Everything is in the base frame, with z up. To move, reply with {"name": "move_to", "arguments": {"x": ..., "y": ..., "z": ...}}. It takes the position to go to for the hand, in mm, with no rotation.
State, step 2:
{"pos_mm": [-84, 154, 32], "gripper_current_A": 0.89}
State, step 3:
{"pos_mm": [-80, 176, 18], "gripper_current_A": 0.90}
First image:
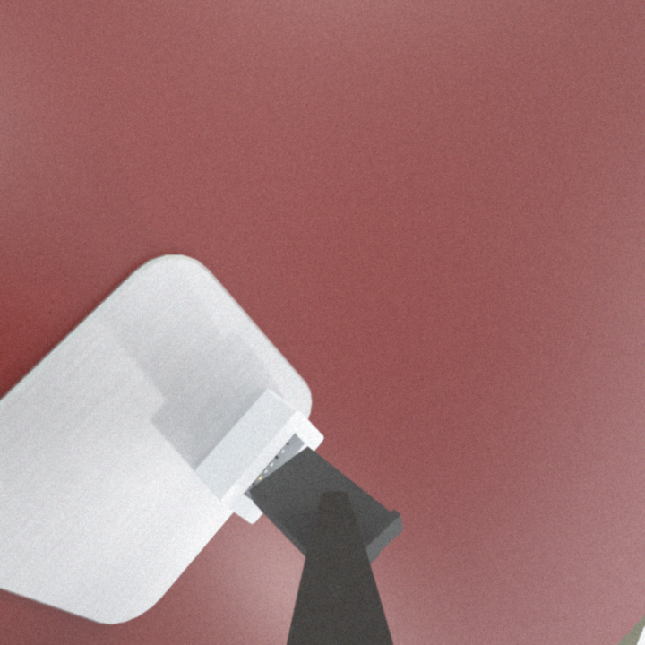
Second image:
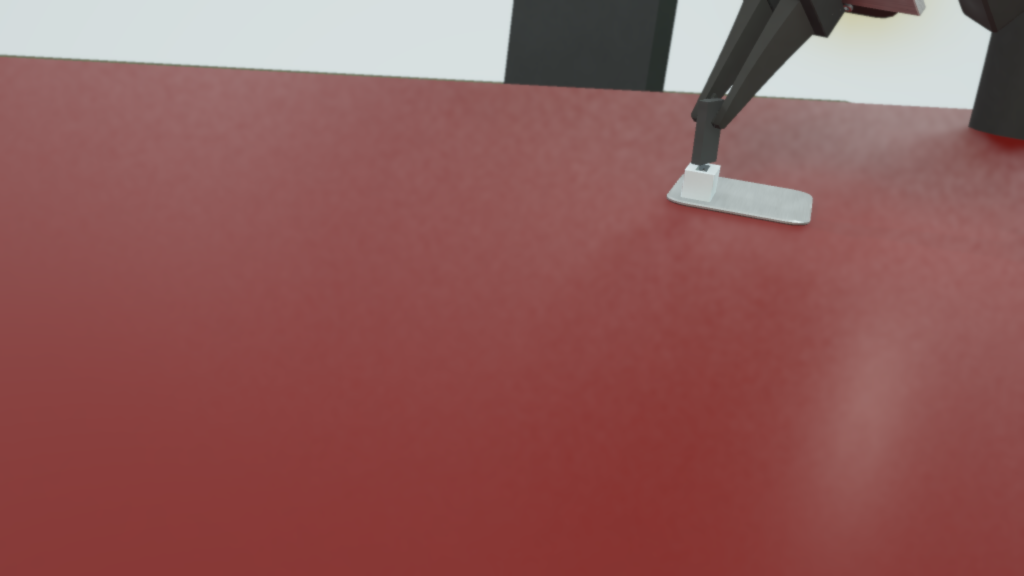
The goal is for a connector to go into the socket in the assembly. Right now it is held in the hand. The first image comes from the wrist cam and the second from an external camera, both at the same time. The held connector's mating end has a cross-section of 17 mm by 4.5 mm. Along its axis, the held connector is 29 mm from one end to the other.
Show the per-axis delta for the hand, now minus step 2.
[4, 22, -14]

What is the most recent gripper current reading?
0.90 A

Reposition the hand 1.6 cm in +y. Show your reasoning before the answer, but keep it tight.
Now at [-80, 176, 18]
Move by [0, 16, 0]
x: -80 + 0 = -80
y: 176 + 16 = 192
z: 18 + 0 = 18
Answer: {"name": "move_to", "arguments": {"x": -80, "y": 192, "z": 18}}
